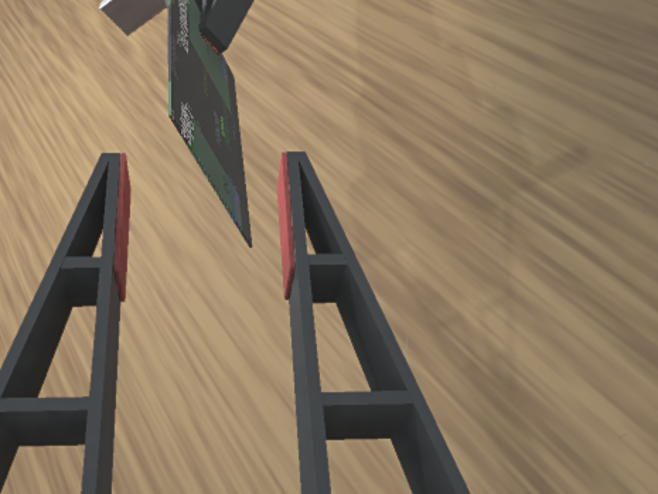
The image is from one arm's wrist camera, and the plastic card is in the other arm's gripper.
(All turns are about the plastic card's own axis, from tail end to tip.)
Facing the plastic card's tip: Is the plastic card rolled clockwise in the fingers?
Yes

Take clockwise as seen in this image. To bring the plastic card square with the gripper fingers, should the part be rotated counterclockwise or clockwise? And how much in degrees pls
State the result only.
17 degrees counterclockwise

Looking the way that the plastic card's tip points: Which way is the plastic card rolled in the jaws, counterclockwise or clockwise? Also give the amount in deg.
17 degrees counterclockwise
